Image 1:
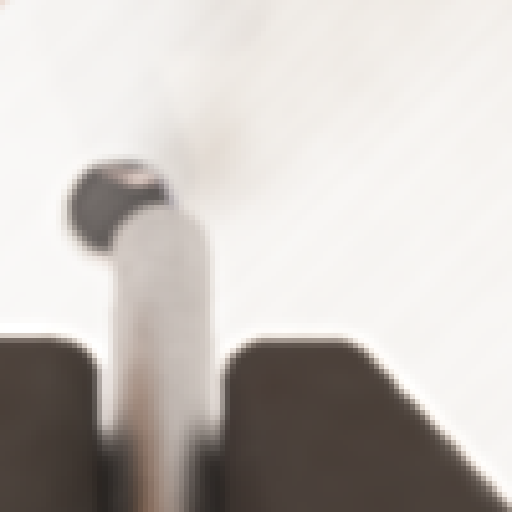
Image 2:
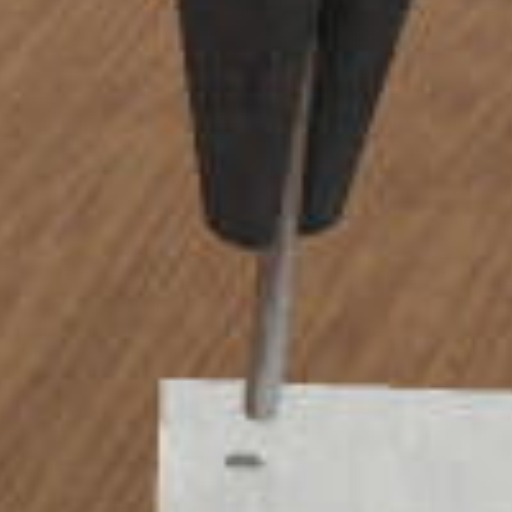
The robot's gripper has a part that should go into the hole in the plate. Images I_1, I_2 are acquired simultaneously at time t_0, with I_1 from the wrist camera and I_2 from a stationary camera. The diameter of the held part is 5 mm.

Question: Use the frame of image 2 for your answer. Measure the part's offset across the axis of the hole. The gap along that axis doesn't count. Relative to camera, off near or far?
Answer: Far
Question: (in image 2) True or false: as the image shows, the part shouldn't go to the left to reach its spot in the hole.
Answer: False
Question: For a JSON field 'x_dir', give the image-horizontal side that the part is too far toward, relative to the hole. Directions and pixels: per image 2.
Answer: right
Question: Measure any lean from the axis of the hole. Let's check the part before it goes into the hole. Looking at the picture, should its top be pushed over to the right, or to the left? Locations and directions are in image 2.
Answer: Left
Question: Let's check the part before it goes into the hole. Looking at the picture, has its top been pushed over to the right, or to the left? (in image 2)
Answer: Right
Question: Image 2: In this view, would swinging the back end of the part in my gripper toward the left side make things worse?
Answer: No
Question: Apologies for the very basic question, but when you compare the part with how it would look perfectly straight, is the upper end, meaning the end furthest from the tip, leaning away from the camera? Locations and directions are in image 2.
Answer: Yes
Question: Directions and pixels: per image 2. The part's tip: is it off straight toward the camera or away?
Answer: Toward, by 2°.
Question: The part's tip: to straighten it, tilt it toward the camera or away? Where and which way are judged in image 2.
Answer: Away, by 2°.
